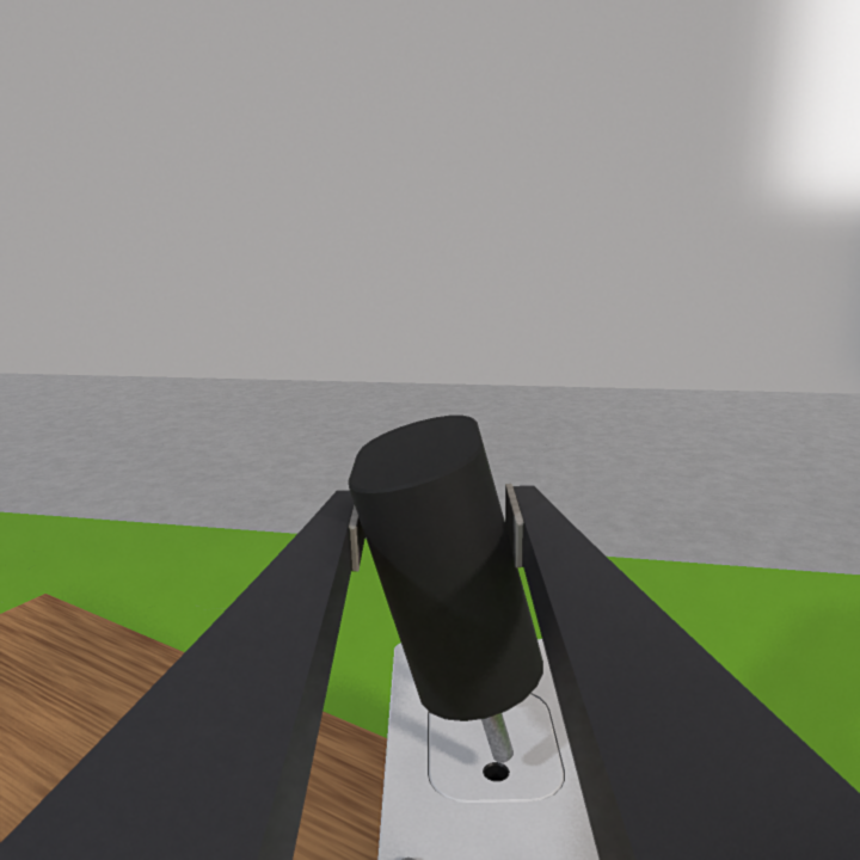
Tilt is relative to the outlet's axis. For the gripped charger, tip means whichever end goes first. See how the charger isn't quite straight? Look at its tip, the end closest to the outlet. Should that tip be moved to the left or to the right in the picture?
Left
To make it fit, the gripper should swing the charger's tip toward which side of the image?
Left
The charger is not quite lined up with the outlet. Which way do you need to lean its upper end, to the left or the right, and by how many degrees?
To the right, 15°
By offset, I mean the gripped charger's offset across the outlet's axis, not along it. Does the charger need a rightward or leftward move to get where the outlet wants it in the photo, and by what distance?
Leftward, 1.6 mm
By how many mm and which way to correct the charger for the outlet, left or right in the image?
1.6 mm left
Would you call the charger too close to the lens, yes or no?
Yes
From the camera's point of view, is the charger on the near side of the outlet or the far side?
The near side.
